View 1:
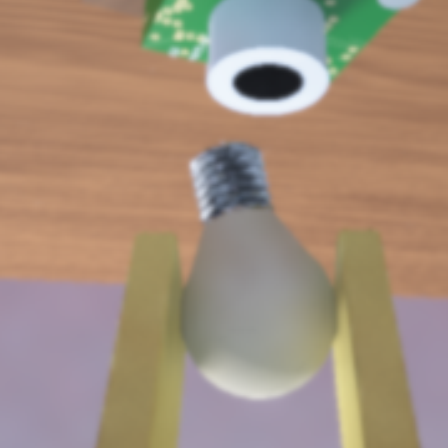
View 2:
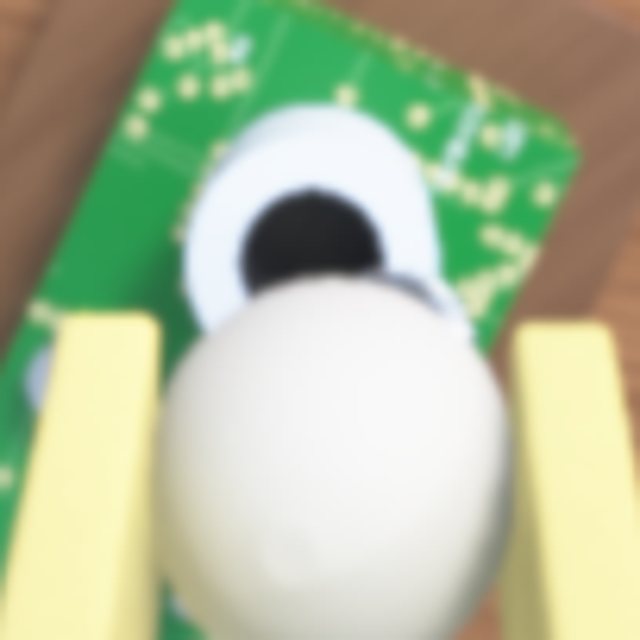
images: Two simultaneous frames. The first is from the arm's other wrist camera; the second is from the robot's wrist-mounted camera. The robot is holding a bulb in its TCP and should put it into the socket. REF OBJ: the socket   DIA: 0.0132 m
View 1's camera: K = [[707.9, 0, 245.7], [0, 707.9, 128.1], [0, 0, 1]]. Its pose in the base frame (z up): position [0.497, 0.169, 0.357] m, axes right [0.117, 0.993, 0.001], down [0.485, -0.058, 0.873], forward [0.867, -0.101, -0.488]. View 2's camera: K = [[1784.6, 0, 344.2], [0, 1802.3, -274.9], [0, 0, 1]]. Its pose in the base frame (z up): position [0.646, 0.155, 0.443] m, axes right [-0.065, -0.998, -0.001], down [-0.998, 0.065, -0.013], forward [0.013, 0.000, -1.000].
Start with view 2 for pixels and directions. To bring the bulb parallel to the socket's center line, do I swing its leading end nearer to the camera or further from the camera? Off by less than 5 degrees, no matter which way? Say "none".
none
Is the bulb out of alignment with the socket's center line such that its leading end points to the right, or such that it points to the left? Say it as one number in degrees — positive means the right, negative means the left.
11
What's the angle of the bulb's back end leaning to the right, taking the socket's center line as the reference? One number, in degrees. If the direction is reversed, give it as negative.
-11
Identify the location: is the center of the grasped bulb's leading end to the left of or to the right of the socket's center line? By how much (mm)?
right, 7.2 mm
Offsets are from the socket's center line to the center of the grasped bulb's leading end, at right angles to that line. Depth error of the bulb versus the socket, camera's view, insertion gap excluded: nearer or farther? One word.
farther
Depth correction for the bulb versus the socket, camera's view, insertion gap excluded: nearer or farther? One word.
nearer
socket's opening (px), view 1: x=268, y=83
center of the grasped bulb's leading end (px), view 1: x=225, y=158
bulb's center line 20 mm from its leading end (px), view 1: x=250, y=273
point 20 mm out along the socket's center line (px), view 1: x=270, y=186
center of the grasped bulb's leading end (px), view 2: x=401, y=343
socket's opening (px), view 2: x=312, y=262
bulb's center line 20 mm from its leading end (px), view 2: x=351, y=439
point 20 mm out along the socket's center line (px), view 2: x=307, y=339
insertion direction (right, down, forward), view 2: [0.00, 0.01, 1.00]
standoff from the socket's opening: 15.6 mm
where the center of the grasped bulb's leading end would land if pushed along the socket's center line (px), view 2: x=396, y=283
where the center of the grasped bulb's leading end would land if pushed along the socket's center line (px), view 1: x=226, y=79
